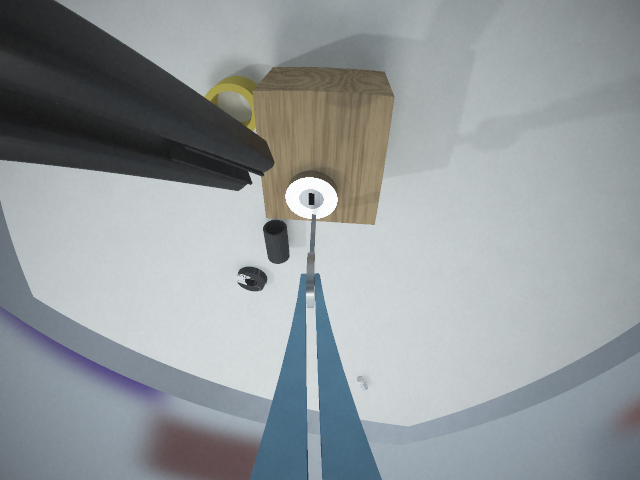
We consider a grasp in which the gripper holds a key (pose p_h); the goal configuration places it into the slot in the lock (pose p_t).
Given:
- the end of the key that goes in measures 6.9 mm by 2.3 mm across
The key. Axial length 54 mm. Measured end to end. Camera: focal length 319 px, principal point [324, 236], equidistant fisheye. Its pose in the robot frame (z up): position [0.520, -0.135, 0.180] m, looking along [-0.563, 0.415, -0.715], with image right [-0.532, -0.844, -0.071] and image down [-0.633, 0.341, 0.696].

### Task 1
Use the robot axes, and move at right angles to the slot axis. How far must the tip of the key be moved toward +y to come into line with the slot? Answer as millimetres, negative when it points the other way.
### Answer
-5
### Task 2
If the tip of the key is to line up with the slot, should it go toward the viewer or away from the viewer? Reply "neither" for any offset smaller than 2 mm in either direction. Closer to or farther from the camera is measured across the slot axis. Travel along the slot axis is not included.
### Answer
Toward
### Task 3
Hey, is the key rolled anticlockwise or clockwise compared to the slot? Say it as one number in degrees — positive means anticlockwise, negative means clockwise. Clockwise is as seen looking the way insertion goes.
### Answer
0
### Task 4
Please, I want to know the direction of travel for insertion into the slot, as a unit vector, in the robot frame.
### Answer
[0.00, 0.00, -1.00]
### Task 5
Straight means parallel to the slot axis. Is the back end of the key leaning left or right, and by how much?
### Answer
Right, 4°
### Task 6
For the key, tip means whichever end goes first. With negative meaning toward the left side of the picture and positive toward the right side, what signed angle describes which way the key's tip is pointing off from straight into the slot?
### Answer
-4°
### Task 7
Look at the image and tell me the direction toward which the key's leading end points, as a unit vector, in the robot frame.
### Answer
[0.04, 0.04, -1.00]
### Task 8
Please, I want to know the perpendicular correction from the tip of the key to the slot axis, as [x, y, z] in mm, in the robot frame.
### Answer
[9.9, -4.8, 0.0]
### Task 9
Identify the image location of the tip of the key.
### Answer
[314, 215]
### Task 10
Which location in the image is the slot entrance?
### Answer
[311, 199]
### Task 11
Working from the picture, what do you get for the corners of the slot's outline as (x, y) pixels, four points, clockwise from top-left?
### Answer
[308, 192], [314, 193], [314, 205], [308, 204]
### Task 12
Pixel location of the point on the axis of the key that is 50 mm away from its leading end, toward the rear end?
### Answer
[310, 293]
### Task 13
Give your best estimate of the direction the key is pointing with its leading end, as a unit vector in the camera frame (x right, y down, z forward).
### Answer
[0.01, -0.71, 0.71]
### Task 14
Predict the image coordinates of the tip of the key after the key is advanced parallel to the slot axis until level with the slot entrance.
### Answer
[314, 215]
